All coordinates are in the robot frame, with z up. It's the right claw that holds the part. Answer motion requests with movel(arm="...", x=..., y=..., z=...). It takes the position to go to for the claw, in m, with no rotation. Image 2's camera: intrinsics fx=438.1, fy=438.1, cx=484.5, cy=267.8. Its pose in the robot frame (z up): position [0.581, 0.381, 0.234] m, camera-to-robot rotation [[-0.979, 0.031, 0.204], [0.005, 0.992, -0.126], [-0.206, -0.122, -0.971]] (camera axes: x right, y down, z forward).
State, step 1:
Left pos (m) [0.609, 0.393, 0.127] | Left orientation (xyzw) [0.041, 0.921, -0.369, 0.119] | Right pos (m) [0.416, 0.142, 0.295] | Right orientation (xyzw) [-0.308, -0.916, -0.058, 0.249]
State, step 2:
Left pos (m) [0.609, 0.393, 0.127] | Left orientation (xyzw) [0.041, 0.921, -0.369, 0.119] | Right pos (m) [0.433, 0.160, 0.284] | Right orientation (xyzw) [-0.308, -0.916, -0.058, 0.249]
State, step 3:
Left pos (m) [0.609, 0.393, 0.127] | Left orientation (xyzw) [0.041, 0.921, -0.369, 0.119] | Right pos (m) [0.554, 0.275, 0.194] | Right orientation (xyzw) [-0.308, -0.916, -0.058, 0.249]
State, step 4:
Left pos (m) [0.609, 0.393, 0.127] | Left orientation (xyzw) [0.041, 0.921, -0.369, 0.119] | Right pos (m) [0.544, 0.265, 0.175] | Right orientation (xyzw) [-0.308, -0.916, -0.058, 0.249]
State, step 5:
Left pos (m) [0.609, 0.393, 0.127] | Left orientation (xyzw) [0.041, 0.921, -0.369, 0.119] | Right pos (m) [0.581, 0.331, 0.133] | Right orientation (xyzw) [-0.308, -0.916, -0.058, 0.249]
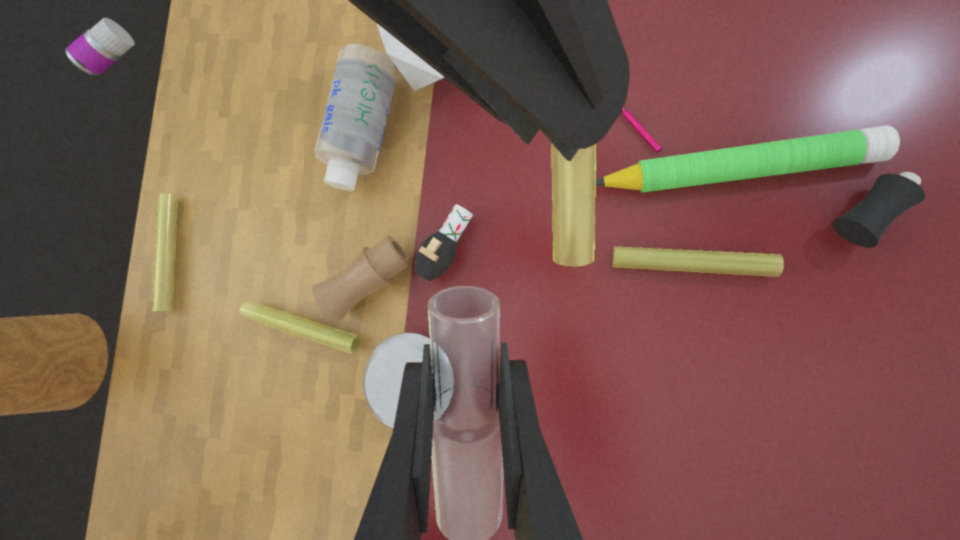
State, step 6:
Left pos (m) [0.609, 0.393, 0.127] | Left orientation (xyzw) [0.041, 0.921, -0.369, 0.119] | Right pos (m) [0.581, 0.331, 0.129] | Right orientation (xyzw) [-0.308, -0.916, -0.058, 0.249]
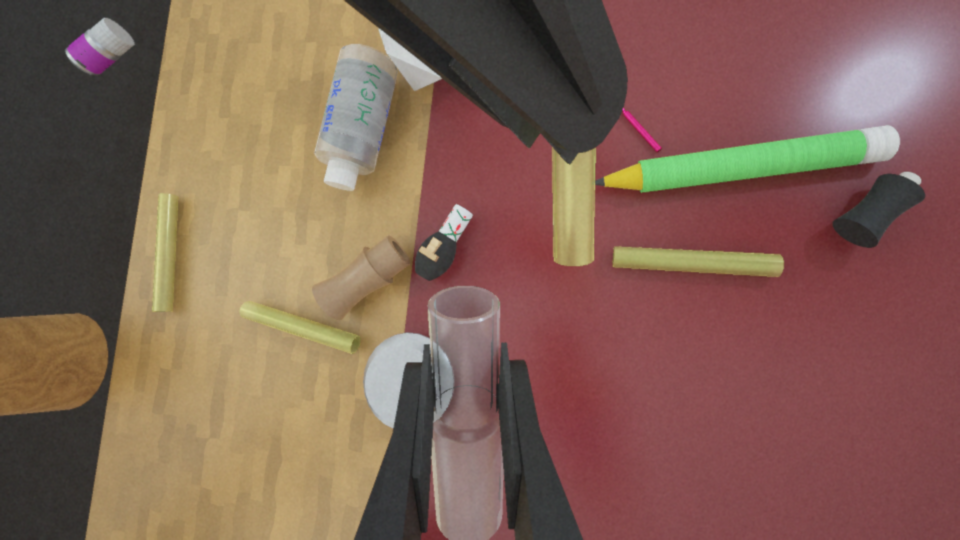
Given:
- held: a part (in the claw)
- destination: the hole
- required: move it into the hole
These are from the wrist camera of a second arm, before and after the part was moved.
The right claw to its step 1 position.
movel(arm="right", x=0.416, y=0.142, z=0.295)
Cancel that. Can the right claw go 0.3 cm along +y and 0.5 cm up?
movel(arm="right", x=0.581, y=0.334, z=0.134)
